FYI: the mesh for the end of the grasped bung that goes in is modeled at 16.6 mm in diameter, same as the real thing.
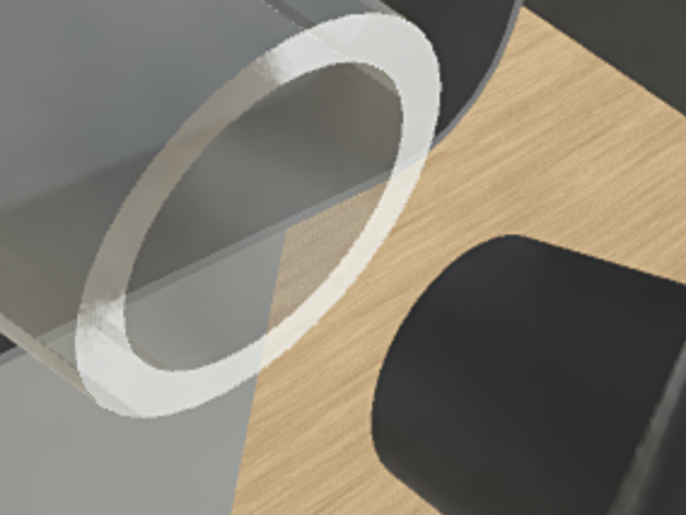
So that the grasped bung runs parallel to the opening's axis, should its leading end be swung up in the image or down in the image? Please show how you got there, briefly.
Leading end at (468, 358)
10 mm back along its center line: (641, 448)
If it were straight, that would be at (637, 478)
The difference has a component of 26.6 px up in the image
At about 22.2 px/mm, that's 26.6 / 22.2 = 1.2 mm
Its back end leans asin(1.2 / 10) = 7° that way, so its leading end points down in the image
Final answer: Up

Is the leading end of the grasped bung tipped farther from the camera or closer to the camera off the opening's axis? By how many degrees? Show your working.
If it were straight, the grasped bung would be seen about 69° from end-on
It's seen about 59° from end-on
Its back end leans 69 - 59 = 10° closer to the camera, so its leading end points farther from the camera
Final answer: Farther, 10°

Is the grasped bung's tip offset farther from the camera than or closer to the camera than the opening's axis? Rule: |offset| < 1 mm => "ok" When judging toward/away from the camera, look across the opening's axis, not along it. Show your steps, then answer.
Leading end at (468, 358), opening at (271, 218)
Gap along the axis ≈ 12.0 mm
Pushed straight in, it lands at (271, 218)
Its miss has a component of 0.1 px farther from the camera
Scale that way ≈ 10.09 px/mm
Offset = 0.1 / 10.09 = 0.0 mm
Final answer: ok
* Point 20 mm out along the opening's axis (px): (603, 454)
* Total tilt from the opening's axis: 12°
